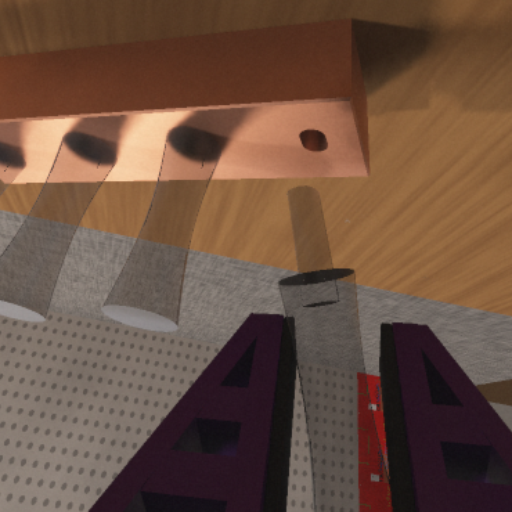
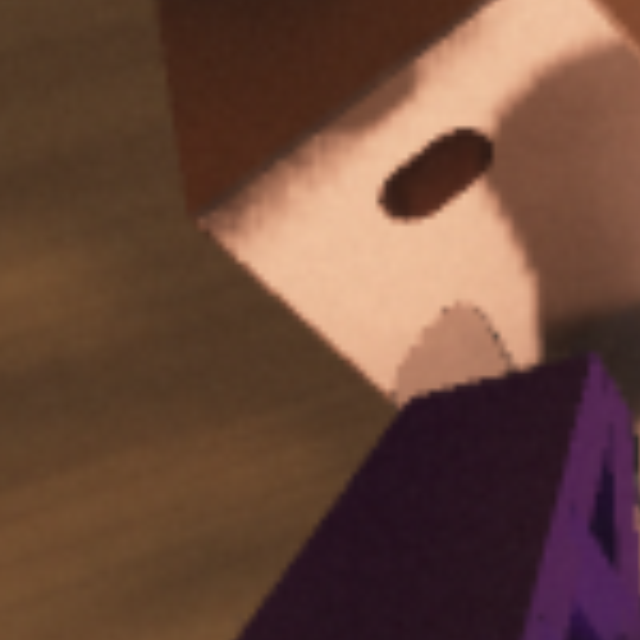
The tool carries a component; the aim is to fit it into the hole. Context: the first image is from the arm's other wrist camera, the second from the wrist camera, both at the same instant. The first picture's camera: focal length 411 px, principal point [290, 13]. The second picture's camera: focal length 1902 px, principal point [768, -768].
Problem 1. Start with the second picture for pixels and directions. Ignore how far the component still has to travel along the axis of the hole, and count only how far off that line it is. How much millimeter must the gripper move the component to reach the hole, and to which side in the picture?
2.6 mm to the right
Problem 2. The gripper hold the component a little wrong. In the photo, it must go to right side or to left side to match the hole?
Right side
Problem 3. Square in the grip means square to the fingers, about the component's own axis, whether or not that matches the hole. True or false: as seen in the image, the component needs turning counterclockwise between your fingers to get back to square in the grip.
False
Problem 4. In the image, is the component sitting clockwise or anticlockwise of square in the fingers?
anticlockwise
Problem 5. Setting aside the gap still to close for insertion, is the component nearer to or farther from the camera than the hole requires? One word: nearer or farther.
farther
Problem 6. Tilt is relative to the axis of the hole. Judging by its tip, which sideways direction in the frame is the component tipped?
Left
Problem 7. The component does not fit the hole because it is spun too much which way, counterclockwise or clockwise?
counterclockwise
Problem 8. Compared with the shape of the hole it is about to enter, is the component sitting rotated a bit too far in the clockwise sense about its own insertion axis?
No
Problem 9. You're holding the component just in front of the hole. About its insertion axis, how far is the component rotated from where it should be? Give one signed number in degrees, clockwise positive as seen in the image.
-14°
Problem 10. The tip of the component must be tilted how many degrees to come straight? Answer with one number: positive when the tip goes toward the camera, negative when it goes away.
+15°
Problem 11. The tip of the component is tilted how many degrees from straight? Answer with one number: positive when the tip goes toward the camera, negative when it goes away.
-15°
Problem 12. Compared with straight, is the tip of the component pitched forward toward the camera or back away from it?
The tip is pitched back away from the camera.
